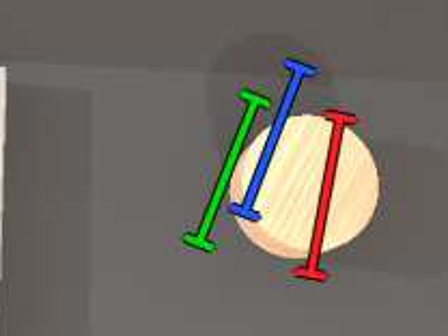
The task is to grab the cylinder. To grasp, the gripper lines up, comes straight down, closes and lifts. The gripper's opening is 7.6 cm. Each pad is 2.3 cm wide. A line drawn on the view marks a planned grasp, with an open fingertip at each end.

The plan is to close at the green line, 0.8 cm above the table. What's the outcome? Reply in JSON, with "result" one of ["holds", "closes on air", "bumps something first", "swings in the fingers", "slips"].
{"result": "slips"}
